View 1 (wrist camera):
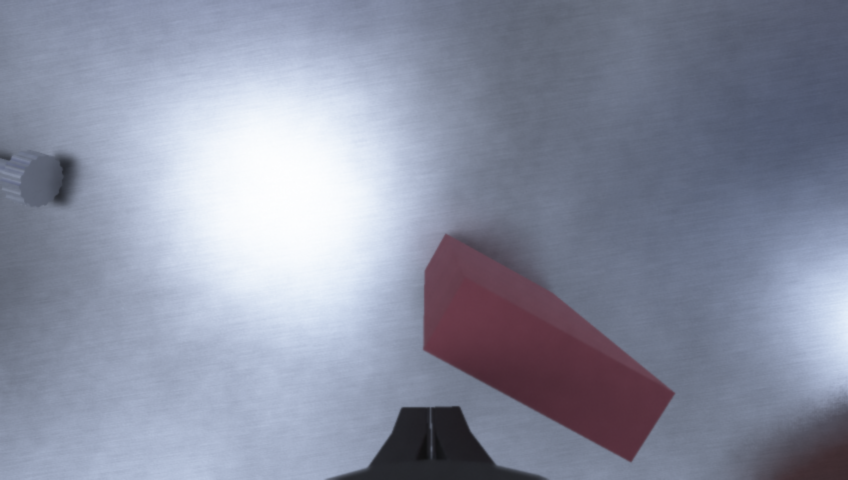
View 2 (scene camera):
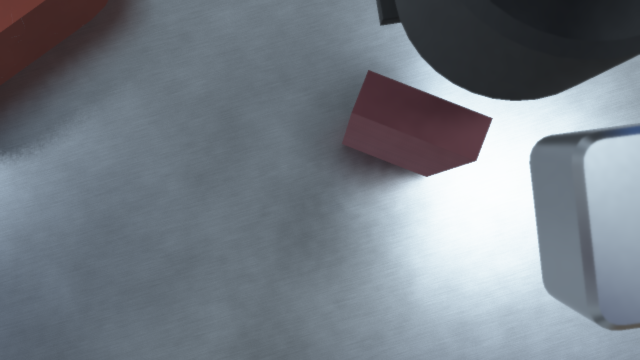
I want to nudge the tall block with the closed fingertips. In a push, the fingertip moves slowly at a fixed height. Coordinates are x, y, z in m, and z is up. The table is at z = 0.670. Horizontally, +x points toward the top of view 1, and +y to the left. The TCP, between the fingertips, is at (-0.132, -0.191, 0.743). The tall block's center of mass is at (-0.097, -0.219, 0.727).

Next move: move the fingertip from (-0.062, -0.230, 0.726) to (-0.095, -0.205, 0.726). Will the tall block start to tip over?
Yes.

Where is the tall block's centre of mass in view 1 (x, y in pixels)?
(509, 312)
